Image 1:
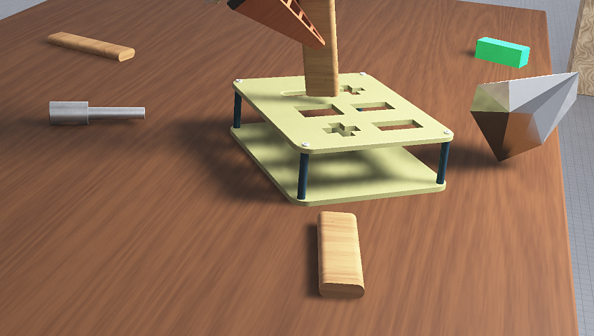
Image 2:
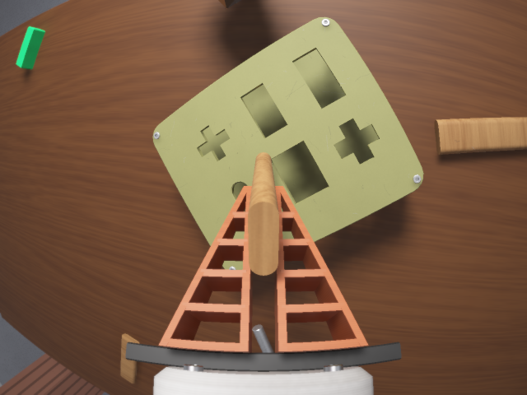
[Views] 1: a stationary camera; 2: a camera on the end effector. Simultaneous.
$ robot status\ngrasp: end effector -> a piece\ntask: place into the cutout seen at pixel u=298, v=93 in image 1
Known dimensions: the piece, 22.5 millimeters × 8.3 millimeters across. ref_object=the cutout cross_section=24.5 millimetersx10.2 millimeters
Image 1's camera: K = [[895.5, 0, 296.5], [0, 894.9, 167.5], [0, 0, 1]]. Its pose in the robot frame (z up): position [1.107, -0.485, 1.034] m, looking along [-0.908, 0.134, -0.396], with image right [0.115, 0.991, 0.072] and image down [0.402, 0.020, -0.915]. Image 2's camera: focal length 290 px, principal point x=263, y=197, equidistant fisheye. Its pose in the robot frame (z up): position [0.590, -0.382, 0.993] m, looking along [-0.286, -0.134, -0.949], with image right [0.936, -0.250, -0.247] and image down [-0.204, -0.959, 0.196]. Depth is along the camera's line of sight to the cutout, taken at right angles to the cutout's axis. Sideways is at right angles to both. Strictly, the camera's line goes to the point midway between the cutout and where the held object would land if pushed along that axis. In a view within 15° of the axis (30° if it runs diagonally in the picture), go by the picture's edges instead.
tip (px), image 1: x=322, y=93
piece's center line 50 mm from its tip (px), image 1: x=318, y=26
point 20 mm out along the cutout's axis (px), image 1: x=300, y=64
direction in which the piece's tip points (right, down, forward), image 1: [0.08, 0.80, 0.59]
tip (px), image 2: x=263, y=173
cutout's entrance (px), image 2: x=246, y=202
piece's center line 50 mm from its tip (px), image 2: x=263, y=205
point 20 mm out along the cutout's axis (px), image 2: x=234, y=210
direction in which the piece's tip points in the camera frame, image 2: [0.00, -0.31, 0.95]
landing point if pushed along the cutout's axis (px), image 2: x=265, y=172
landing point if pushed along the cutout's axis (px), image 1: x=322, y=101
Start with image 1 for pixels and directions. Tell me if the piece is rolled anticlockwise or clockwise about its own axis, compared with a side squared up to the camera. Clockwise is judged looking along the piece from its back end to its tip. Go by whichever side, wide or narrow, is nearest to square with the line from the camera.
clockwise
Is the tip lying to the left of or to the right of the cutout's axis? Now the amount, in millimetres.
right, 16.3 mm
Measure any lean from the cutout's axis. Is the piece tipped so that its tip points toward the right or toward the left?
Its tip points toward the right.
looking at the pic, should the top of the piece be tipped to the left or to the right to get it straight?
right
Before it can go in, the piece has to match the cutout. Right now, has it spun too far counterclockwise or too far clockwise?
clockwise
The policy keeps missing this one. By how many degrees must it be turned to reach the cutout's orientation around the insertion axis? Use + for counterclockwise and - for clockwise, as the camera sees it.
31°
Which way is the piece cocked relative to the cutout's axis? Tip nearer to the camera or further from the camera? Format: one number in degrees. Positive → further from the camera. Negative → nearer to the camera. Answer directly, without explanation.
14
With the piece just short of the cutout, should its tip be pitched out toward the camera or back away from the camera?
Out toward the camera
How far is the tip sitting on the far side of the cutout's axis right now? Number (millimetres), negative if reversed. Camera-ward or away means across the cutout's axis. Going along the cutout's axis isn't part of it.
-13.2
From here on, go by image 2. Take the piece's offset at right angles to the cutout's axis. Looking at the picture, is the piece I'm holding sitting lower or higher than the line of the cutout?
higher
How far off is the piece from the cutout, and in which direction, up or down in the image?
8.8 mm up
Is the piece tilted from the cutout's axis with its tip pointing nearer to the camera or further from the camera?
further
